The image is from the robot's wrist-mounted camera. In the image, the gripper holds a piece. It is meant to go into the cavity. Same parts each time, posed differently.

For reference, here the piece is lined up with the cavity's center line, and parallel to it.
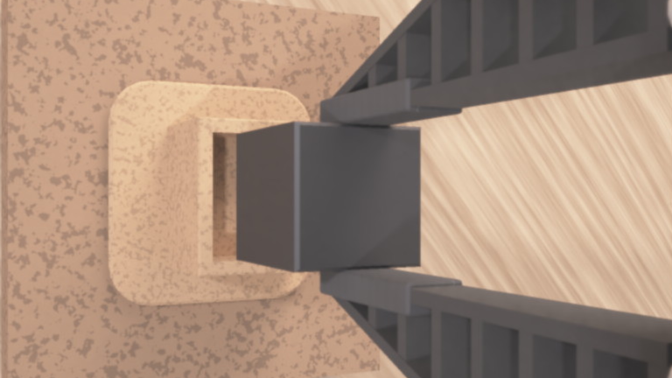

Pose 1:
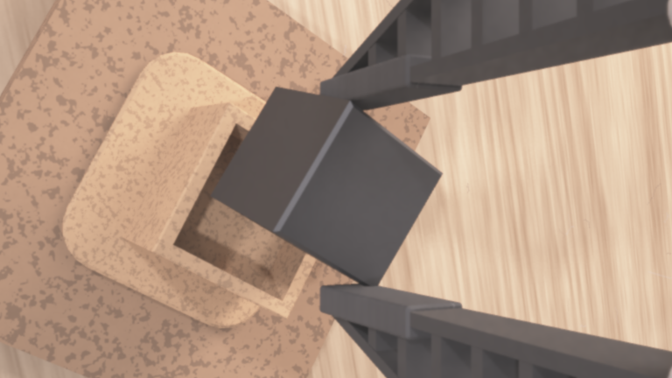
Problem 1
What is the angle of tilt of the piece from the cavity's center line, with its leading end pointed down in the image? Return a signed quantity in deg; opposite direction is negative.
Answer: -8.5
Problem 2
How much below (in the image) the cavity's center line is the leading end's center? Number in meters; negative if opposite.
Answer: -0.0104
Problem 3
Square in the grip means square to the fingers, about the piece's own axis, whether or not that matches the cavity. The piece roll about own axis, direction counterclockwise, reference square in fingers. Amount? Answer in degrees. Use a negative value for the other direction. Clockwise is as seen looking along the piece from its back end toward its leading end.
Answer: -28.3
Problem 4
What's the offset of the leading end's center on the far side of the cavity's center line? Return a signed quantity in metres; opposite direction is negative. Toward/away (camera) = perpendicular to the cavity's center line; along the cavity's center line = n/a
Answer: +0.0038

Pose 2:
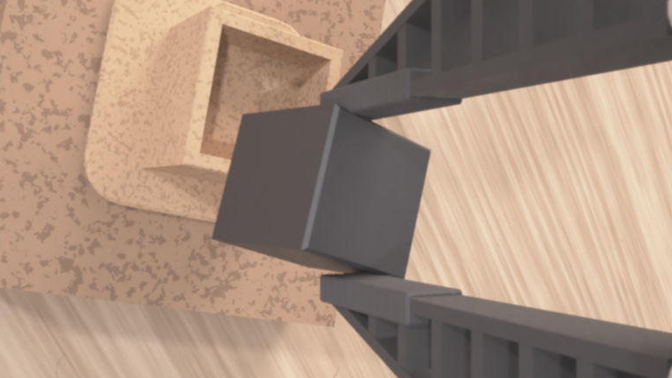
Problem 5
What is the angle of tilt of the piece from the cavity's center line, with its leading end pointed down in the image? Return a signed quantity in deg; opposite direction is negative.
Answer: -1.9
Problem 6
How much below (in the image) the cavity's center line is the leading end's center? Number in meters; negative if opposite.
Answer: +0.0204
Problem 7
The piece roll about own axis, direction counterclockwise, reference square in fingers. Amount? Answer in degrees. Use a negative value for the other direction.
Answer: -15.8
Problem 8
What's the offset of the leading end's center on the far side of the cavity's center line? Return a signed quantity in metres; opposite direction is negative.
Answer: -0.0062

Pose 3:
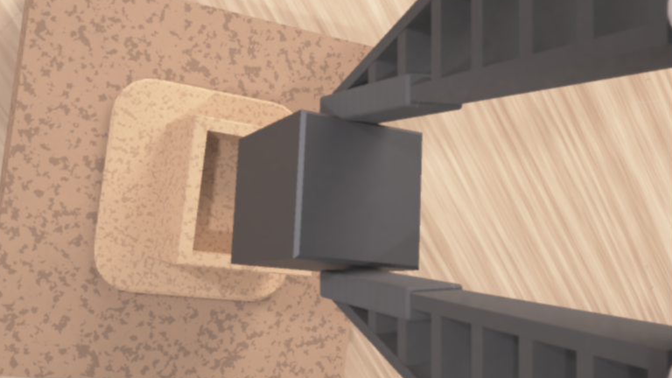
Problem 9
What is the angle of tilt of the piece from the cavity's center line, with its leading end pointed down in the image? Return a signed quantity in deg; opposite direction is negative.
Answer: +6.7
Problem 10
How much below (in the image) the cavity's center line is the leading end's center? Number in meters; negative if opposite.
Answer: +0.0021
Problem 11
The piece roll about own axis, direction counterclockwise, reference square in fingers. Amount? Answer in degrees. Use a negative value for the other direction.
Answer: -6.9
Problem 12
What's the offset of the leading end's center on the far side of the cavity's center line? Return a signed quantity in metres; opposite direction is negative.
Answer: -0.0007

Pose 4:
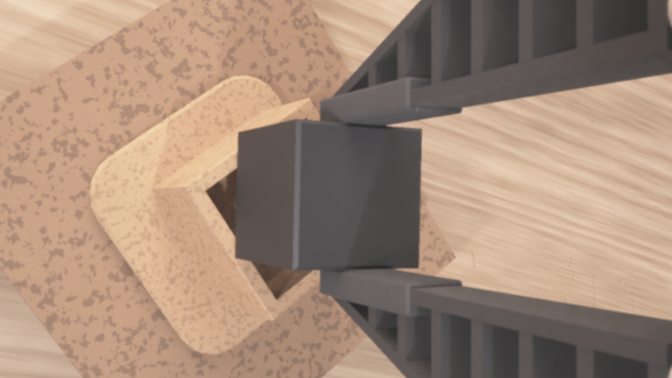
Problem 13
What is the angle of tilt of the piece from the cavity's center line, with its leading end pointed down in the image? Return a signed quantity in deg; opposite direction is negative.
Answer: -0.3
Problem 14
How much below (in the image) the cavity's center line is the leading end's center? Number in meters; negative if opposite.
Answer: -0.0026
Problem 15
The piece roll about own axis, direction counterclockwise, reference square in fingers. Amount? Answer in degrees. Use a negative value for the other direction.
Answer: -1.5
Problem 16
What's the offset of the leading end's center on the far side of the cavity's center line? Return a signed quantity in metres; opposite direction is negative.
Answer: -0.0009

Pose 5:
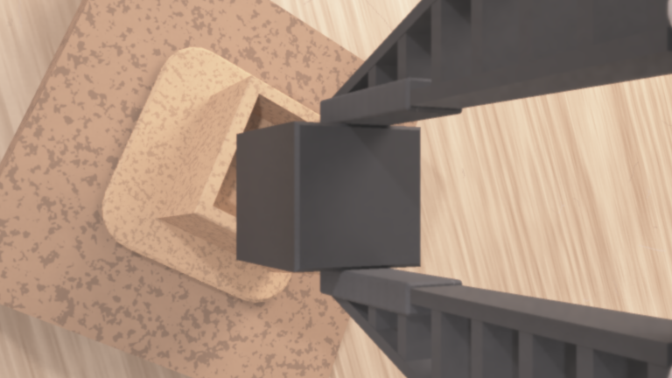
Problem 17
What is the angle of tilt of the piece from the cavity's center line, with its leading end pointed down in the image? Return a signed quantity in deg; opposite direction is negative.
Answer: -3.4
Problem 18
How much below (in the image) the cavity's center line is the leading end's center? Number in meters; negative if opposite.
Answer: +0.0049
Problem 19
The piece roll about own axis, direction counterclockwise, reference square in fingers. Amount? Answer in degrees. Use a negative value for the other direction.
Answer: 0.0
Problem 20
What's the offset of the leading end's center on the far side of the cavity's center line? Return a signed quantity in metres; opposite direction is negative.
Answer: -0.0064

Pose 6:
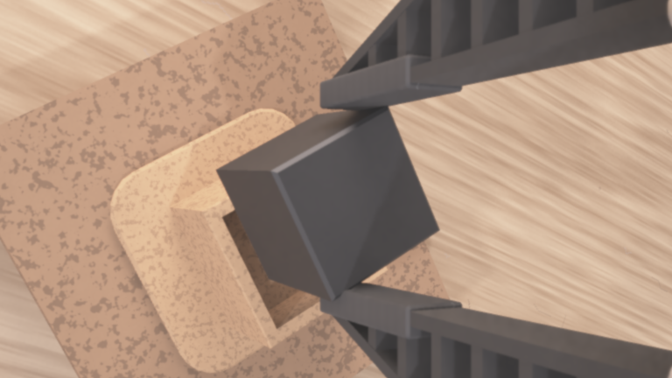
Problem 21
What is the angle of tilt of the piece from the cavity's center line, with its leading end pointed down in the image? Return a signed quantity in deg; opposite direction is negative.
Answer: -1.2
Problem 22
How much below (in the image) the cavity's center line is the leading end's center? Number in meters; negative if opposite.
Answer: -0.0105
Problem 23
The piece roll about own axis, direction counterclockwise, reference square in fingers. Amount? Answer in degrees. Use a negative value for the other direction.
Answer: +28.1
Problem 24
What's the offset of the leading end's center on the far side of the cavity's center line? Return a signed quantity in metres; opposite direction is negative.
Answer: -0.0073

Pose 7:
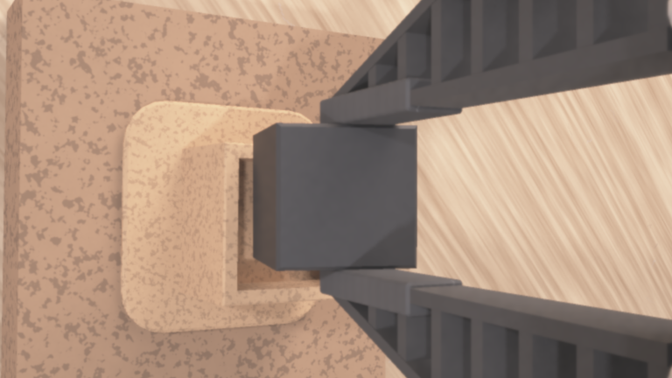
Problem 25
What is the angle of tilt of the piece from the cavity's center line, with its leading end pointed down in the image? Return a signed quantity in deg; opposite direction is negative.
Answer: -0.9
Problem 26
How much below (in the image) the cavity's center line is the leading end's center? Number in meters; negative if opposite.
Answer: -0.0065
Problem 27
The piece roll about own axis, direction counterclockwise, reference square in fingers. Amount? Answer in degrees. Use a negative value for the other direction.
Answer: 0.0
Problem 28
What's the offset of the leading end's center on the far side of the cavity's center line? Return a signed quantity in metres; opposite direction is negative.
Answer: +0.0005
